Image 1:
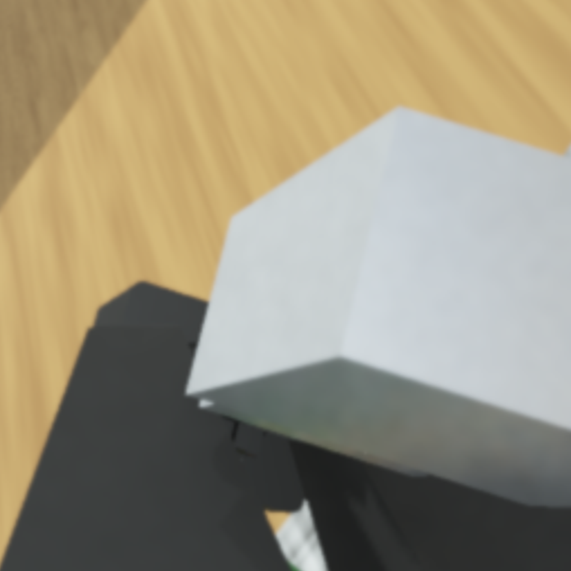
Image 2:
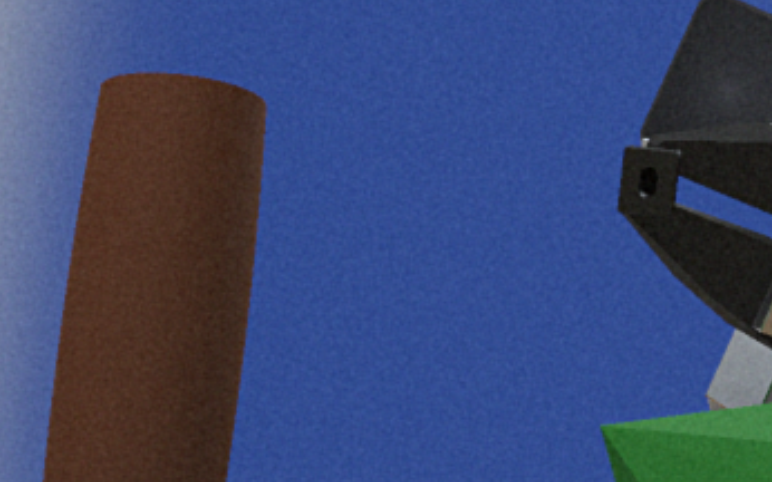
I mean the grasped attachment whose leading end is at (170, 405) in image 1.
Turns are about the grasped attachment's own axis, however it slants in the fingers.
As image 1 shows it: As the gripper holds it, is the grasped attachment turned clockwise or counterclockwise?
Clockwise
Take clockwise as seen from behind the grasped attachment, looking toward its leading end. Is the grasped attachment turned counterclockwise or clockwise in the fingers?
Clockwise
